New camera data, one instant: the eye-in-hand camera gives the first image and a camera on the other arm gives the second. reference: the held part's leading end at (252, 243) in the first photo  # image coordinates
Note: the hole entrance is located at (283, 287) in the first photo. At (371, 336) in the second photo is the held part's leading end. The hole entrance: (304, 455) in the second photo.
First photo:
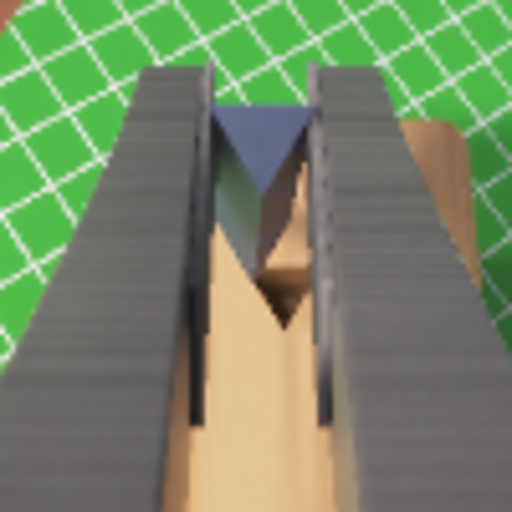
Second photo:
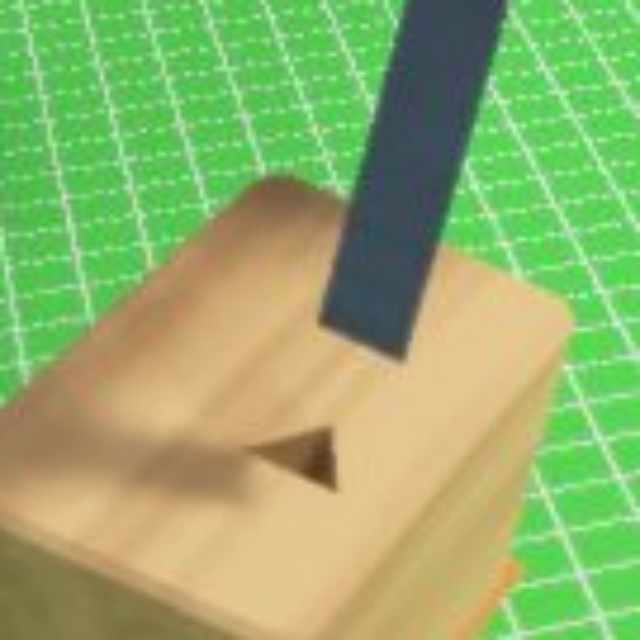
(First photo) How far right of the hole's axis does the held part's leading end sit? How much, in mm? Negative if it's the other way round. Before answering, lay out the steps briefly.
Tip at (252, 243), hole at (283, 287)
Gap along the axis ≈ 16.0 mm
Pushed straight in, it lands at (252, 287)
Its miss has a component of 30.5 px left
Scale that way ≈ 8.23 px/mm
Offset = 30.5 / 8.23 = 3.7 mm
Answer: -3.7
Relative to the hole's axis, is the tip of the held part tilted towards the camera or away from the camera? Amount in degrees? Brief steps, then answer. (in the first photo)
Tip at (252, 243)
50 mm back along its center line: (261, 149)
If it were straight, that would be at (252, 41)
The difference has a component of 102.9 px towards the camera
At about 10.97 px/mm, that's 102.9 / 10.97 = 9.4 mm
Its rear end leans asin(9.4 / 50) = 11° that way, so its tip points away from the camera
Answer: Away, 11 deg
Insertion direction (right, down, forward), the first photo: [0.02, 0.50, 0.86]
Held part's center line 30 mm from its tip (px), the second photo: (461, 22)
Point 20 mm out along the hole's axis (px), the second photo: (340, 282)
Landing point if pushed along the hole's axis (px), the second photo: (341, 473)
